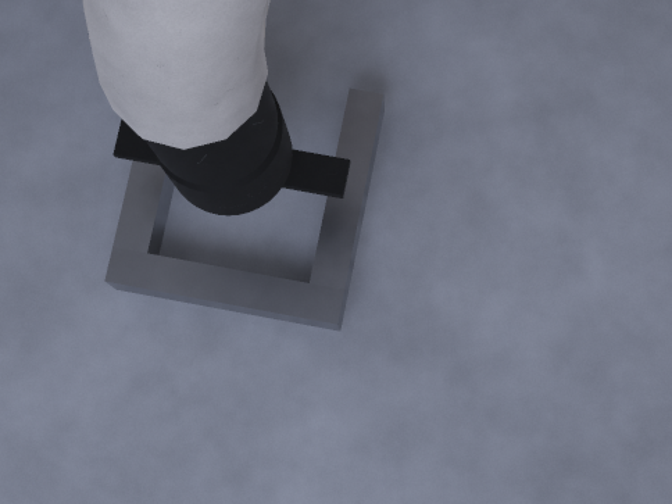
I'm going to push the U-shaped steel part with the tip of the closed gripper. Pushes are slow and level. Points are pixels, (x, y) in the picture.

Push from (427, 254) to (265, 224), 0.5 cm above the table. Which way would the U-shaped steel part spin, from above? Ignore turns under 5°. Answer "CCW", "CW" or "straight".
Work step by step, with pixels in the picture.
In the picture, it goes mostly left.
The center of mass is at (243, 217).
The push's line passes through the center of mass.
Pushing left, through the center of mass, slides it with almost no turn.
Answer: straight
